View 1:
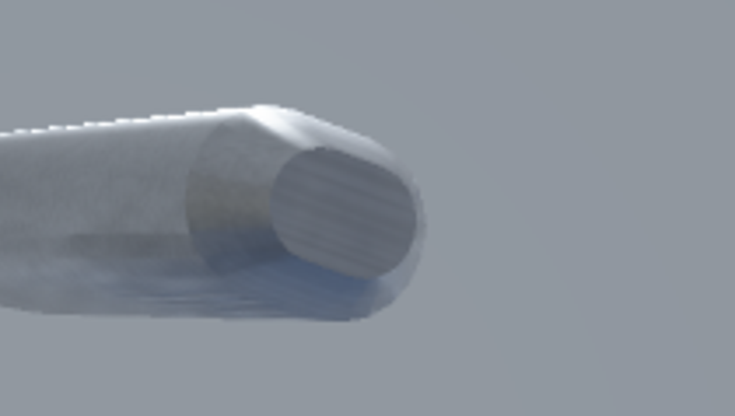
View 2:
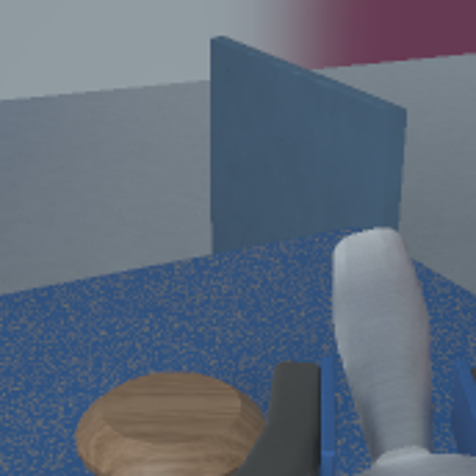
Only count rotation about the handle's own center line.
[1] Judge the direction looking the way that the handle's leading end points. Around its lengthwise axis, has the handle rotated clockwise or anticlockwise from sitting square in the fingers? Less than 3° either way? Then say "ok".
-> anticlockwise
